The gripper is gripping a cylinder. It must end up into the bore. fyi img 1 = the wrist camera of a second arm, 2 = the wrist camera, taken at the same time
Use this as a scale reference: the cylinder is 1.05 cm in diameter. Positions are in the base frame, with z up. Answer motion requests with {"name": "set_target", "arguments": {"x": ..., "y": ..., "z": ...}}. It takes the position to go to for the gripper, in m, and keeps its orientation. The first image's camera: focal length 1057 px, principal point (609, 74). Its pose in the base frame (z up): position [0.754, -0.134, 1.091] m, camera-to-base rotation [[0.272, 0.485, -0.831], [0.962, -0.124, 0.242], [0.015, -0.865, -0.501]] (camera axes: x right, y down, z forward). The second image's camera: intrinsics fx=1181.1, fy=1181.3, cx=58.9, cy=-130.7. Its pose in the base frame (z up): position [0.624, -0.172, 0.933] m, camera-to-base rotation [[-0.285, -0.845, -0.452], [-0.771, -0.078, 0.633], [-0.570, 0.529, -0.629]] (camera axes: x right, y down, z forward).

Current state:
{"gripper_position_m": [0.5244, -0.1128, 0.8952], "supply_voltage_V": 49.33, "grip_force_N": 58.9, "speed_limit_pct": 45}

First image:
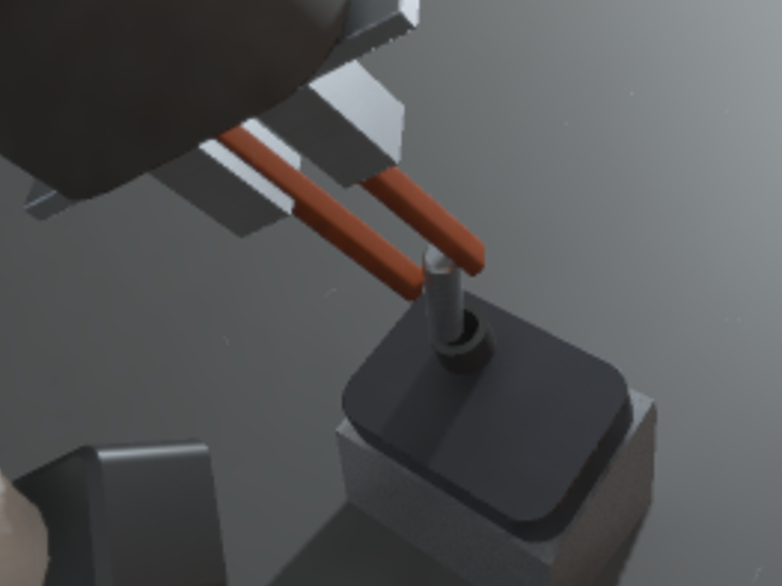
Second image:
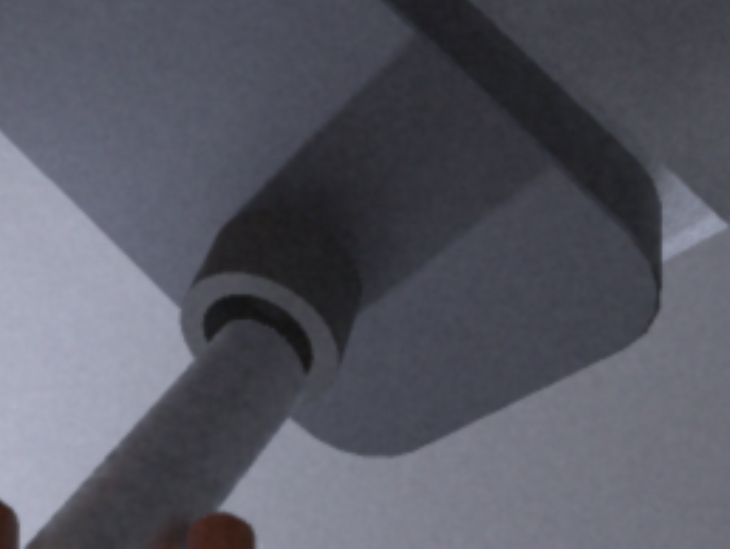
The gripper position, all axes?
[0.5244, -0.1128, 0.8952]
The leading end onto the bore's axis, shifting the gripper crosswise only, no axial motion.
{"name": "set_target", "arguments": {"x": 0.5214, "y": -0.1098, "z": 0.8965}}
